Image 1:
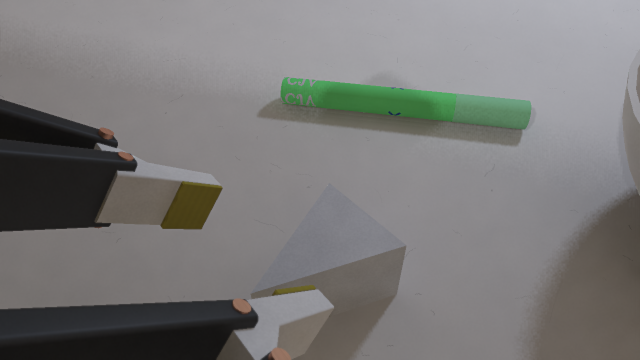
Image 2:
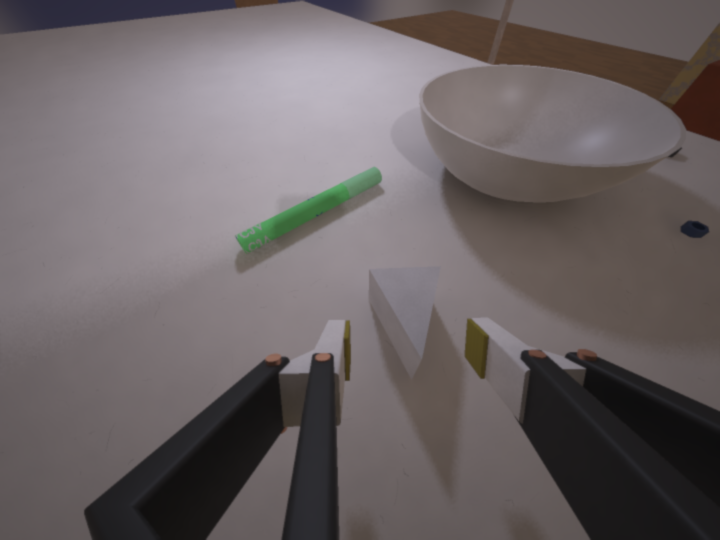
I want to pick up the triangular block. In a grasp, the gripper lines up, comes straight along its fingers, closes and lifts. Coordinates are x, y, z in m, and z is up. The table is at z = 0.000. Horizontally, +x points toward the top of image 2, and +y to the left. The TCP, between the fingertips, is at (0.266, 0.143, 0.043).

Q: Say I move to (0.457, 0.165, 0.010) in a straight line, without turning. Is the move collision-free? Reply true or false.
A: false
